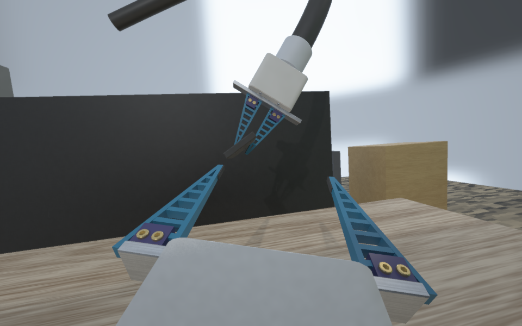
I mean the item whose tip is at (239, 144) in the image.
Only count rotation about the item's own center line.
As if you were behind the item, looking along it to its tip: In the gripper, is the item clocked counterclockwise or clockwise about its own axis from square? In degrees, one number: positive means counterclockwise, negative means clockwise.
24

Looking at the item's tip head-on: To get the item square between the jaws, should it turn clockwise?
No

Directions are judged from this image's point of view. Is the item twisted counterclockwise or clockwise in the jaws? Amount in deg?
24° clockwise

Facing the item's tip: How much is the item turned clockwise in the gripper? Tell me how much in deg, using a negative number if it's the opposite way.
24
